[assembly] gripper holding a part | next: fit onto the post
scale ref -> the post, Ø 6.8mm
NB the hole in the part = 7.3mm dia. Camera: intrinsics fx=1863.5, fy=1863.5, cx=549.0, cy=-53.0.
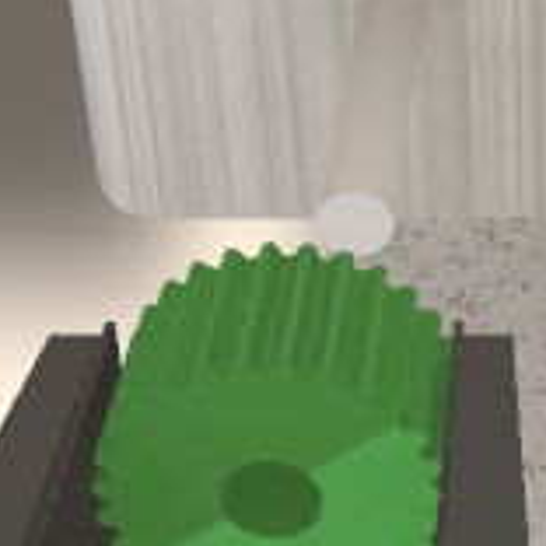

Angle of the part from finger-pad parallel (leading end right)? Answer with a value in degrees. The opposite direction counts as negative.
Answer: 0

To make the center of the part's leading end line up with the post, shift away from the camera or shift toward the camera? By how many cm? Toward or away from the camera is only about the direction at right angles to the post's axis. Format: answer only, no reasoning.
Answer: Away, 0.03 cm
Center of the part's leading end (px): (295, 375)
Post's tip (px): (354, 224)
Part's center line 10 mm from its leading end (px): (277, 470)
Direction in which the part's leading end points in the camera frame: [0.01, -0.48, 0.88]
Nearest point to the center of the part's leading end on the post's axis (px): (327, 383)
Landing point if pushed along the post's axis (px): (326, 216)
